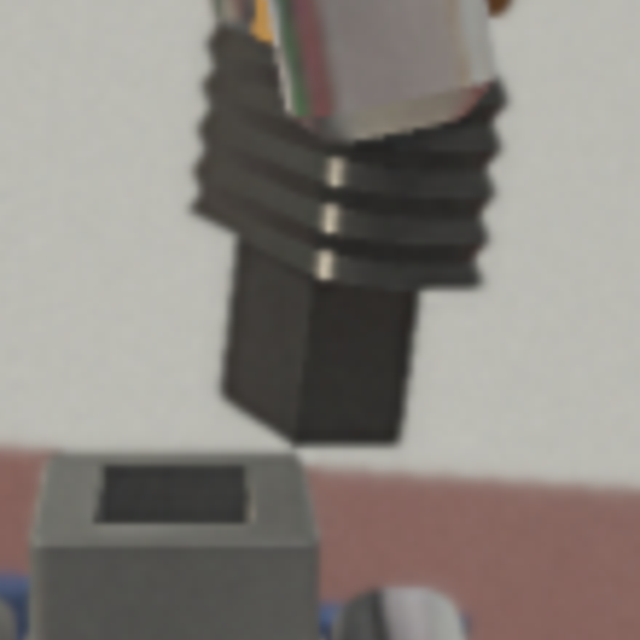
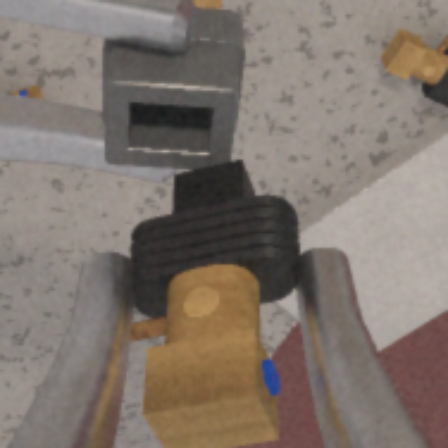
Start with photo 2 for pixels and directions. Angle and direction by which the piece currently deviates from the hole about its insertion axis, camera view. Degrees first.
22° counterclockwise
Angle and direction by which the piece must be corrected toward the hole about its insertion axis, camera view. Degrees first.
22° clockwise
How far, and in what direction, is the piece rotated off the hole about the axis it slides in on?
22 degrees counterclockwise
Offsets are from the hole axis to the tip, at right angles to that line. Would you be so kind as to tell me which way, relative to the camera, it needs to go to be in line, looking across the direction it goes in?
Toward the camera
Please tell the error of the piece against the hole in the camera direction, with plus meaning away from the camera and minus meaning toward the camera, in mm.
+9 mm
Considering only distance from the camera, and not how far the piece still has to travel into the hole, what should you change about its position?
Move it closer to the camera
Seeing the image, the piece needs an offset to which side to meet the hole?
The left
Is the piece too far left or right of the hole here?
right
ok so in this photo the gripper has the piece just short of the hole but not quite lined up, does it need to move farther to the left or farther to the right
farther to the left
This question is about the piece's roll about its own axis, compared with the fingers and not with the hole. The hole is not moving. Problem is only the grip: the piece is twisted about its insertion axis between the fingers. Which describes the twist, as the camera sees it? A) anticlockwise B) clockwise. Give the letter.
A
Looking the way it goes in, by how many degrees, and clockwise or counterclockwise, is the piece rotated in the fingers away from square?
It's rotated 17° counterclockwise away from square.
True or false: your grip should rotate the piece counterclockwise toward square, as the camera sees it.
False
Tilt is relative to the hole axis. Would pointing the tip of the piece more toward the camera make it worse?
Yes
